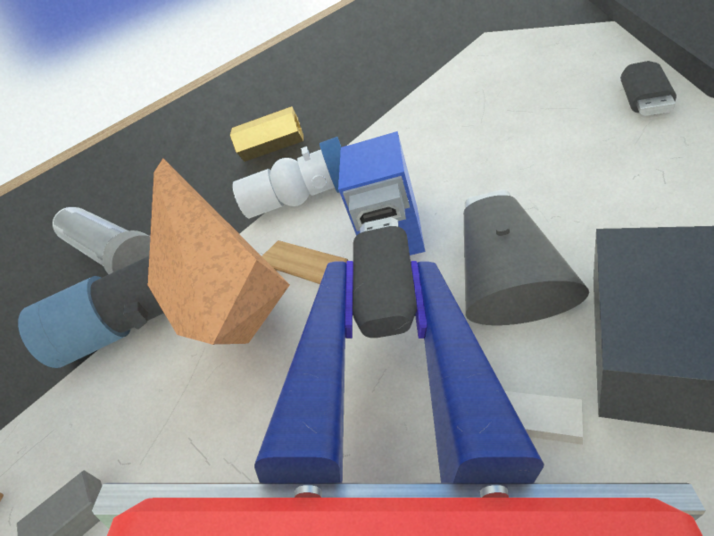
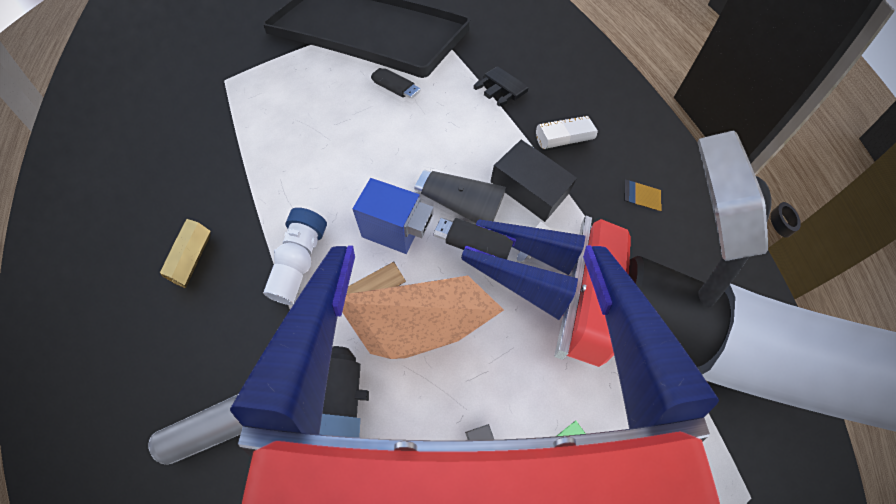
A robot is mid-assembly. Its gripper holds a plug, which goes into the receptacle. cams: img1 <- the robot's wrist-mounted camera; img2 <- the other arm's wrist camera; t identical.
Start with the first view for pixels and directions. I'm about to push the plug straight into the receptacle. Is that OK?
No. Twist the plug 2° anticlockwise, as seen from its back end. Then guide it straight in.
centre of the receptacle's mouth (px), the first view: (377, 214)
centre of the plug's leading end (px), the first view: (378, 224)
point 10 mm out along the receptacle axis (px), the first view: (378, 230)
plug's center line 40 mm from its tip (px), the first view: (384, 302)
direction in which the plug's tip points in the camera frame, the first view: [0.00, -0.66, 0.75]
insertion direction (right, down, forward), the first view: [0.00, -0.66, 0.75]
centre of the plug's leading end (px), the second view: (437, 225)
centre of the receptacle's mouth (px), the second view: (427, 222)
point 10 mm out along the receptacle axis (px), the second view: (441, 227)
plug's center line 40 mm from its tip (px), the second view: (495, 246)
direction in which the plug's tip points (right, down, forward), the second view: [-0.93, -0.35, 0.13]
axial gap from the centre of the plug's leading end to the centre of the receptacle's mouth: 6.8 mm
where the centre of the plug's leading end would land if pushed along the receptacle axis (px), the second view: (427, 222)
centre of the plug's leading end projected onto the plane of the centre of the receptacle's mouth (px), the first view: (378, 214)
